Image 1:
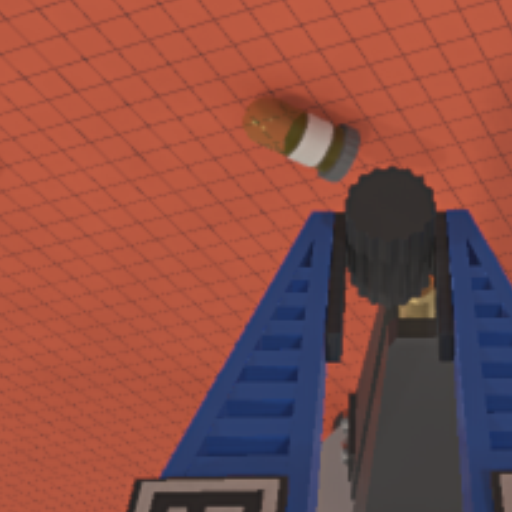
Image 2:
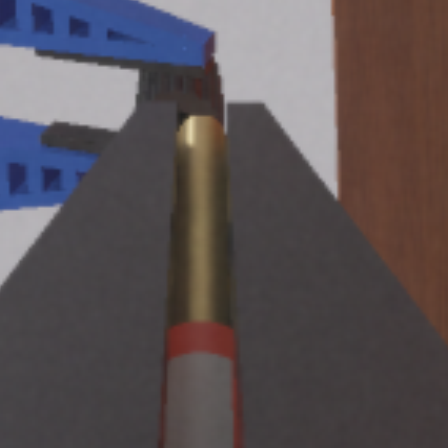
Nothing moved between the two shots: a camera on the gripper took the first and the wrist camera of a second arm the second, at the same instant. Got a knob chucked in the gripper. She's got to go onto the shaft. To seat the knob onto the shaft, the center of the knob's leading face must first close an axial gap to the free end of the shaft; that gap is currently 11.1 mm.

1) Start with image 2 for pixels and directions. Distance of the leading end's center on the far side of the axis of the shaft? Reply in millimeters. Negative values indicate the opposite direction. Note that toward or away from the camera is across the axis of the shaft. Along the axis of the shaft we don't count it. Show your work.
Image 2: leading end at (178, 131), shaft at (201, 133)
Image 1: leading end at (390, 270), shaft at (418, 284)
Let g be the gap along the axis, d the offset away from image 2's camera, and s the offset to the right in image 2
s ≈ -3.5 mm
In image 2 it looks 0.2 mm out along the axis: 0.44 g - 0.9 d - 0.02 s = 0.2
In image 1 it looks -4.9 mm across the axis (right is positive): -1.0 d - 0.08 s = -4.9
Solving: g = 10.9 mm, d = 5.2 mm
=> 5.2
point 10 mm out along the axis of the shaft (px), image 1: (420, 254)
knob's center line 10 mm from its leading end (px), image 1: (390, 237)
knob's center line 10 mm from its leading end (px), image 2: (179, 104)
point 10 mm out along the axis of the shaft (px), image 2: (202, 104)
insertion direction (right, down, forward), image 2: [0.00, 0.43, -0.90]
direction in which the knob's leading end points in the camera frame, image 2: [0.00, 0.43, -0.90]
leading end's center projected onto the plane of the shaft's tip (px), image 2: (176, 164)
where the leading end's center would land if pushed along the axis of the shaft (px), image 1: (390, 303)
